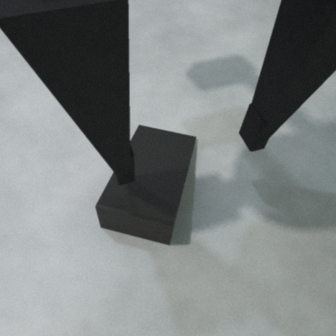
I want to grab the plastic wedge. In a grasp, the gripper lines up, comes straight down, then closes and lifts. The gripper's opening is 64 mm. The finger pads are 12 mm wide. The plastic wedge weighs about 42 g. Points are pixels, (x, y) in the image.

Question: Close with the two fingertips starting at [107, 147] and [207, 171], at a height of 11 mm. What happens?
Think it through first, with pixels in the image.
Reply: Way in: clear.
The fingers overlap it by 3 mm from their tips.
Width at the pads: 40 mm
Once gripped, the pads press on it head-on.
Weight: about 42 g
Center of mass: [148, 186], 17 mm horizontally from the middle of where it's gripped
The pads can hold that.
Answer: It's held firmly, and lifts cleanly.
